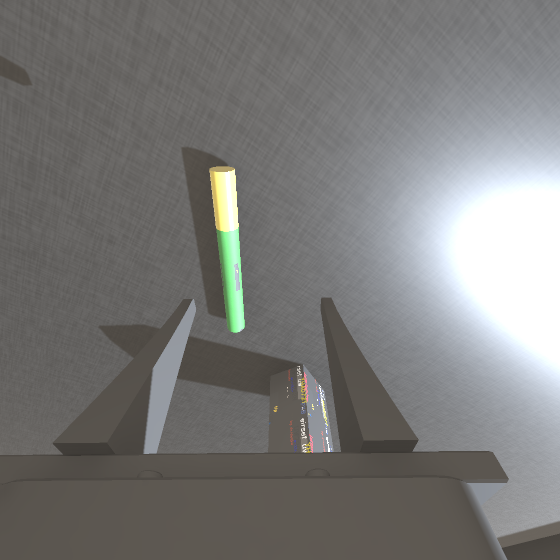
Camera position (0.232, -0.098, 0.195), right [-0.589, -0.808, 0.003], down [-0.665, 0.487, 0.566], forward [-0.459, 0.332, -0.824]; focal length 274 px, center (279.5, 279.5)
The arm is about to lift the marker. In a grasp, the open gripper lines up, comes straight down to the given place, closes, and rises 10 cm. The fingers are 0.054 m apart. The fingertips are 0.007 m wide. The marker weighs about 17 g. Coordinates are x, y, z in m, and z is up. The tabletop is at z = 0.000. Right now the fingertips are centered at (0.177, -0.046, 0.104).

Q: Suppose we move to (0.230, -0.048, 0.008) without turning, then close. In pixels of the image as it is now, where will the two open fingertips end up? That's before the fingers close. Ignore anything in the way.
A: (174, 152) and (259, 151)

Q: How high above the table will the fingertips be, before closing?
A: 0.008 m

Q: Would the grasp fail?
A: Yes.

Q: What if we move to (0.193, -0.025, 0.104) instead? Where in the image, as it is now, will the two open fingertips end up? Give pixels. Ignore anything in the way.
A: (131, 302) and (257, 301)

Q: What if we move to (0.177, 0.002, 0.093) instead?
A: (134, 332) and (238, 331)

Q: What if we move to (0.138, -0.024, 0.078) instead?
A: (227, 334) and (317, 333)
